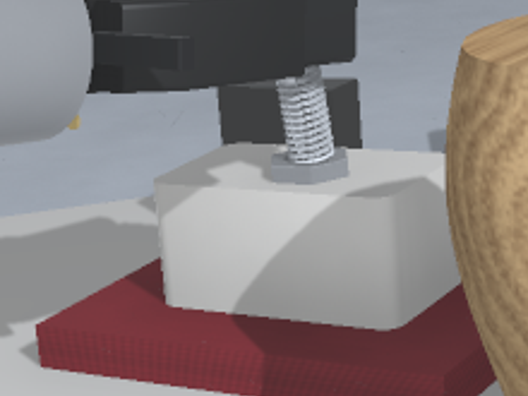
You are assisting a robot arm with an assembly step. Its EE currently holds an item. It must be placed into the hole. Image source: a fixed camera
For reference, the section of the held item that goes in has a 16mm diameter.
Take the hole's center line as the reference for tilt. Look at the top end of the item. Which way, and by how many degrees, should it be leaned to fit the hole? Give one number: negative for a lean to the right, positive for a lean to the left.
-5°
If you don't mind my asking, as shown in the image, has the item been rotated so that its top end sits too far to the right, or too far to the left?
Its top end sits 5° too far to the left.
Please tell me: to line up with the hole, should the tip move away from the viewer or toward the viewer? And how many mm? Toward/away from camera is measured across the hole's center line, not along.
Can't tell exactly from this view: somewhere between 8.0 mm toward and 6.0 mm away. I'd look again from closer, or from another side.
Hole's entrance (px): [308, 156]
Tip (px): [311, 155]
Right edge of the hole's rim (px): [334, 154]
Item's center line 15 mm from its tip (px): [305, 113]
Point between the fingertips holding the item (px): [305, 21]
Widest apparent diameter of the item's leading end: 43 px
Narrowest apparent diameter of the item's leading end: 15 px
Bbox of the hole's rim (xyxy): [283, 150, 333, 163]
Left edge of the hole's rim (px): [283, 158]
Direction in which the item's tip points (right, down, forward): [0.19, 0.88, 0.43]
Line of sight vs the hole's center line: 76°
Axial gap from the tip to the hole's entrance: 1.1 mm
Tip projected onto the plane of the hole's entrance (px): [312, 159]
